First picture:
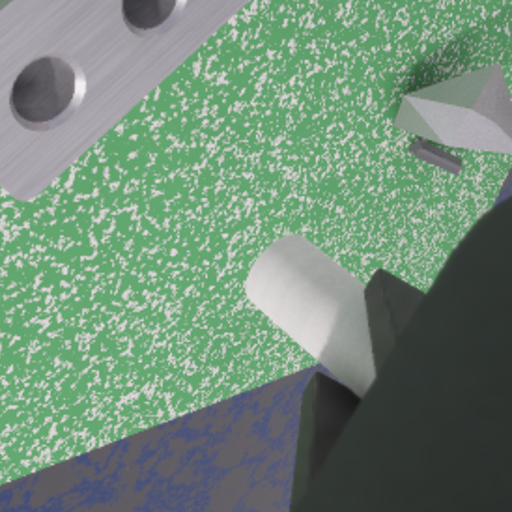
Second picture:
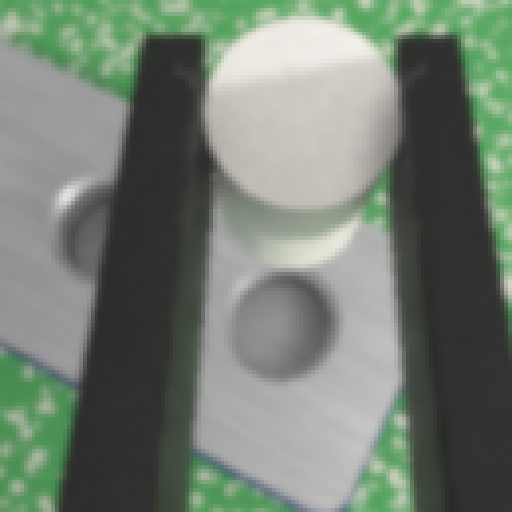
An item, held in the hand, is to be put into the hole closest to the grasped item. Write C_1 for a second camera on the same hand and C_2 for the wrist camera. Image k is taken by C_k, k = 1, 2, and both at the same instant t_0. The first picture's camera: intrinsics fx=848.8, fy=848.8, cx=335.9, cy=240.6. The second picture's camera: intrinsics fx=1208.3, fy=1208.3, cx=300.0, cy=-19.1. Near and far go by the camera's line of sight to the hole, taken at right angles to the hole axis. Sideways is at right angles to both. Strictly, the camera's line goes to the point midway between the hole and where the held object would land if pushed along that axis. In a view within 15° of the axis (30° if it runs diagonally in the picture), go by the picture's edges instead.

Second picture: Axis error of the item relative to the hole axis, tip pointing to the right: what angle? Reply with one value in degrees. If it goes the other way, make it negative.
-2
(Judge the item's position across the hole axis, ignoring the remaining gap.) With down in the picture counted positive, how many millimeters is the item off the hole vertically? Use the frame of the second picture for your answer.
-4.9 mm
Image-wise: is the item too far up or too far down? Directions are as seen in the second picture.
Too far up
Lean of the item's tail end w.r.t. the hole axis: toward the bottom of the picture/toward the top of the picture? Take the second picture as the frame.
down
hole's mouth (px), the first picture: [48, 92]
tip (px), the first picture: [278, 269]
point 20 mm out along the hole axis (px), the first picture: [99, 130]
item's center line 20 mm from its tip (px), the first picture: [349, 328]
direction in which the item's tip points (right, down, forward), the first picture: [-0.68, -0.53, 0.50]
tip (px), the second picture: [290, 194]
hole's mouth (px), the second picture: [281, 320]
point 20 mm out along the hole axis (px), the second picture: [280, 304]
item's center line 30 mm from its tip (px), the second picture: [300, 135]
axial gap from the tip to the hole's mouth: 75.0 mm
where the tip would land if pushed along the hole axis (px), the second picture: [294, 290]
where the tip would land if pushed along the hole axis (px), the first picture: [60, 106]
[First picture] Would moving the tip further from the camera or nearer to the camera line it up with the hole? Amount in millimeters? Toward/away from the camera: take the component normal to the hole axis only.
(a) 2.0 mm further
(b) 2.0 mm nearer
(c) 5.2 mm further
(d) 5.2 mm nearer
d
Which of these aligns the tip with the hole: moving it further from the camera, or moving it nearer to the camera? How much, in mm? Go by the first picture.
nearer, 5.2 mm
